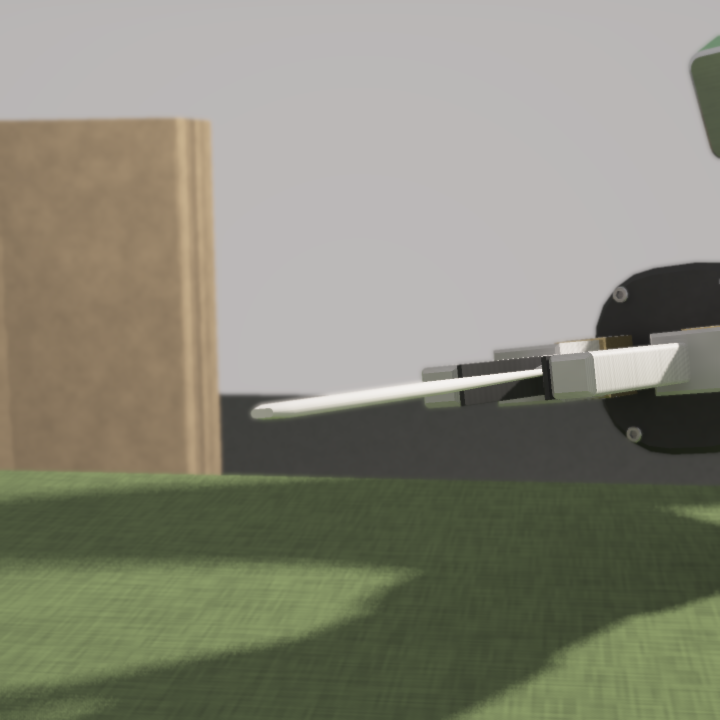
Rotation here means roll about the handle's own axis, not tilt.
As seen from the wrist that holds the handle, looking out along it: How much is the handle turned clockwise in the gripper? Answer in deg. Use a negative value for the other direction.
0
